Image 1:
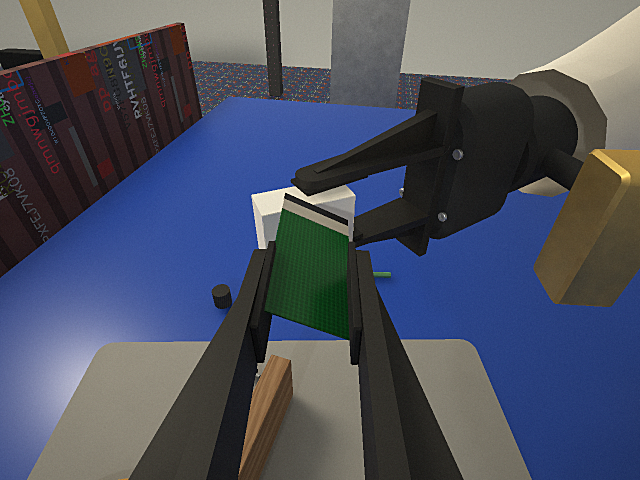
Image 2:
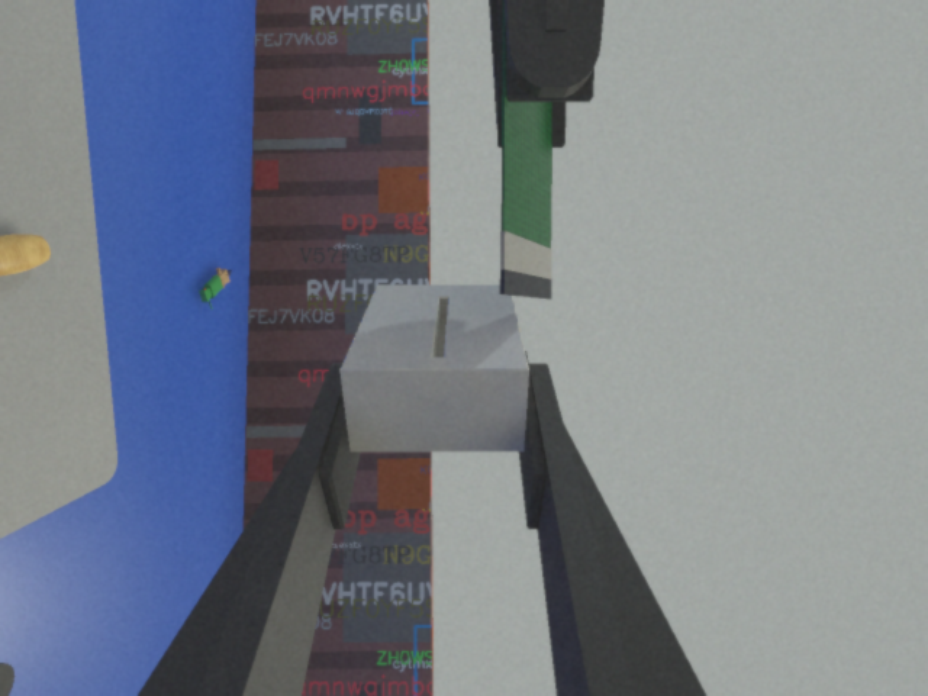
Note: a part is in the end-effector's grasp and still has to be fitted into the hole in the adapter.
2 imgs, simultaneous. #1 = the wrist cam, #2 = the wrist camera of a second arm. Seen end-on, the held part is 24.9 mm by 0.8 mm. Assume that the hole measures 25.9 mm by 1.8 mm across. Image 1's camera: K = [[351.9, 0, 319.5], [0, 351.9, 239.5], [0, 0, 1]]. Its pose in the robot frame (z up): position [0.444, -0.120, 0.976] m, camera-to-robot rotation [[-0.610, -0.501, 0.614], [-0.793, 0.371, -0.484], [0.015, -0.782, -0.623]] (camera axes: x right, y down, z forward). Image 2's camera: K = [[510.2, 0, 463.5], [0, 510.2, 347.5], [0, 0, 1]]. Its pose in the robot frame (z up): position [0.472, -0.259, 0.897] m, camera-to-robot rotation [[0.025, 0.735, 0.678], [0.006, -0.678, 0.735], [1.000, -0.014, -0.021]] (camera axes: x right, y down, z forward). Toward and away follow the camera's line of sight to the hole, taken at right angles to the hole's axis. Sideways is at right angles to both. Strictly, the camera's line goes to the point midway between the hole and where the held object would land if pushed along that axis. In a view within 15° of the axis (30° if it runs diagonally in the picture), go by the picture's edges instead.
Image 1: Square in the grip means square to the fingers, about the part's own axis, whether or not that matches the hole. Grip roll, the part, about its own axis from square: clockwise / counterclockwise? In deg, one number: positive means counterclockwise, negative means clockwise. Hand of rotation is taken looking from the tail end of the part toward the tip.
-27

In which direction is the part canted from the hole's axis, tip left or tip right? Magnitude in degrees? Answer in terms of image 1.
Right, 21 deg

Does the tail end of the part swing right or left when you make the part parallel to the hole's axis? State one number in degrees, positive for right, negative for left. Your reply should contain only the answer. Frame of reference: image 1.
21

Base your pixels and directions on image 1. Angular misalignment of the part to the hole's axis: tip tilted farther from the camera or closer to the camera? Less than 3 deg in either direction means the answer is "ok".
Farther

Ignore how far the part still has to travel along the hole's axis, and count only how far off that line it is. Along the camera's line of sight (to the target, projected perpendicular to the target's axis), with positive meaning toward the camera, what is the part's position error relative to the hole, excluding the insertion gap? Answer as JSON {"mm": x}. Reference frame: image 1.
{"mm": 14.6}

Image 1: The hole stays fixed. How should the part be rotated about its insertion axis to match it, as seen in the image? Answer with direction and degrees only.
counterclockwise 27 degrees

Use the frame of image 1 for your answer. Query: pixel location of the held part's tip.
(316, 207)

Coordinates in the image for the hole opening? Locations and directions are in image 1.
(315, 234)

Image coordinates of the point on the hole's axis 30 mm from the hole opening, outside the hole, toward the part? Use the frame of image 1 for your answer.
(348, 284)

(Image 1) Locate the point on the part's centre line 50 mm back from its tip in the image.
(310, 315)

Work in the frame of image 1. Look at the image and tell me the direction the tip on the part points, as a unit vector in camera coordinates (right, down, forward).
[0.03, -0.61, 0.79]

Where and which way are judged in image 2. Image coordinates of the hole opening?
(441, 323)

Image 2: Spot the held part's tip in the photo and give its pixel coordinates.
(528, 297)

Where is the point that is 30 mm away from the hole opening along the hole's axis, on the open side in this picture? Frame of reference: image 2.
(437, 148)

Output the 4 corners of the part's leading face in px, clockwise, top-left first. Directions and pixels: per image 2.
(500, 294), (505, 294), (551, 299), (547, 299)

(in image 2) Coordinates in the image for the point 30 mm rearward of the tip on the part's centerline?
(530, 127)

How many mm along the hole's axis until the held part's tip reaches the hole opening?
4.7 mm

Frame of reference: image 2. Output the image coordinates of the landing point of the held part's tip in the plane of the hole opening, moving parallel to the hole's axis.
(527, 320)

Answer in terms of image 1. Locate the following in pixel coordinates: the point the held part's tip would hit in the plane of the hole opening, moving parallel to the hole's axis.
(312, 201)
